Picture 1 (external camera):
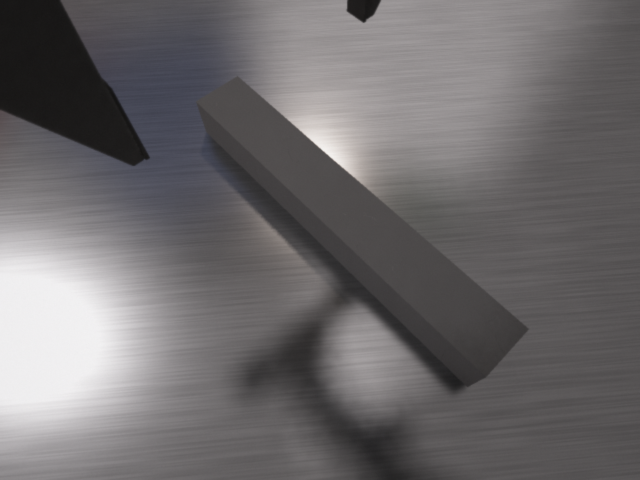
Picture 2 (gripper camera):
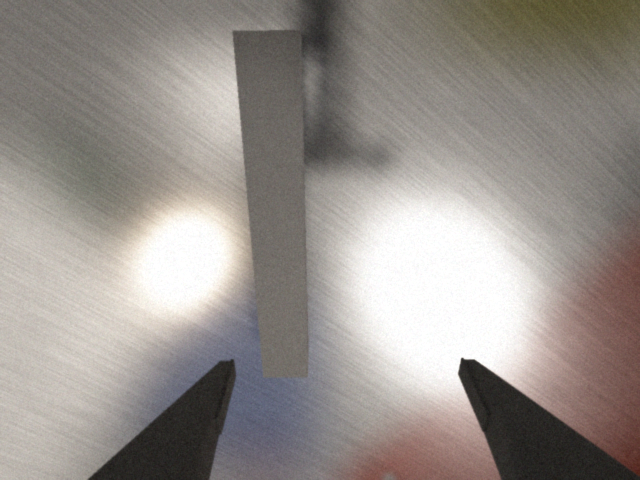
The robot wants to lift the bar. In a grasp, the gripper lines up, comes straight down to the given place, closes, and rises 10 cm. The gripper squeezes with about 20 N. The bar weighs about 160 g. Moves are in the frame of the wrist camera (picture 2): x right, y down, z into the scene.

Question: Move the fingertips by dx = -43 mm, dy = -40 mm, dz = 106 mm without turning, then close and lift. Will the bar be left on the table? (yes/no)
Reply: no
